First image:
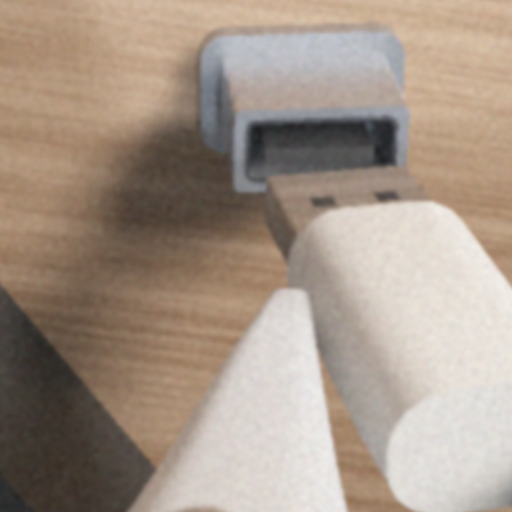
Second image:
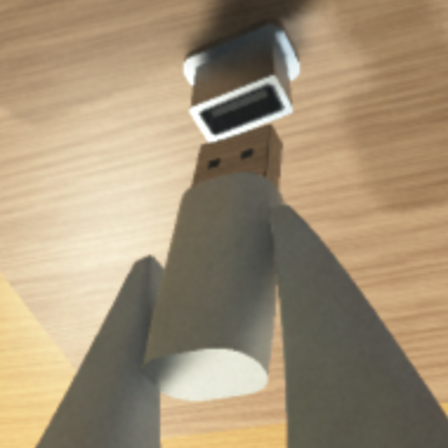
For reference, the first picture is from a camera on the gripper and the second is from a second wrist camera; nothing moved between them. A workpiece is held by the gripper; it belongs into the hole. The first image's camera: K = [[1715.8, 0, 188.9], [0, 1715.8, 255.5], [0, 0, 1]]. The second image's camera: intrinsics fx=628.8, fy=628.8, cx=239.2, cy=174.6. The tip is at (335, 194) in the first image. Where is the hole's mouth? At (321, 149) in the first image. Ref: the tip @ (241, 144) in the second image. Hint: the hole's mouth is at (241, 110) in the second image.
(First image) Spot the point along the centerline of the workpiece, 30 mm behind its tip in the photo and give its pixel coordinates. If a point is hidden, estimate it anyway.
(449, 380)

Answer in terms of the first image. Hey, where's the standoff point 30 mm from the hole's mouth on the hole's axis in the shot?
(379, 318)

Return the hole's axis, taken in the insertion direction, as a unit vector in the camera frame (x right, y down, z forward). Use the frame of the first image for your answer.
[-0.07, -0.46, 0.88]

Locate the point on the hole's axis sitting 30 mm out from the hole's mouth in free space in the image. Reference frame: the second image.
(240, 246)

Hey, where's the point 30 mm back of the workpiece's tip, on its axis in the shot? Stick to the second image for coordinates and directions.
(214, 310)

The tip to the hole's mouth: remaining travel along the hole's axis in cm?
0.90 cm

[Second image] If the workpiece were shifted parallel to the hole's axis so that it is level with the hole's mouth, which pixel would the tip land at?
(241, 110)

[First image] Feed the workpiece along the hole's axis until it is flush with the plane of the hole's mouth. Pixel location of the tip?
(320, 150)

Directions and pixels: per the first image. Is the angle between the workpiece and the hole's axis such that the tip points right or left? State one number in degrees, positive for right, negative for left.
-6.3

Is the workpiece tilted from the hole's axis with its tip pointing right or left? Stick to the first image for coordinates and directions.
Left

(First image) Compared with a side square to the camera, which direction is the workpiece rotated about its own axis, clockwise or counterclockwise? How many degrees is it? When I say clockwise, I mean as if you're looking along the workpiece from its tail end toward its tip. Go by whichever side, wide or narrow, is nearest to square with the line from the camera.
Clockwise, 30.0 degrees

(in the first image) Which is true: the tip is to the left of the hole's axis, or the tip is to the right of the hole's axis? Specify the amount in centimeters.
Left, 0.01 cm
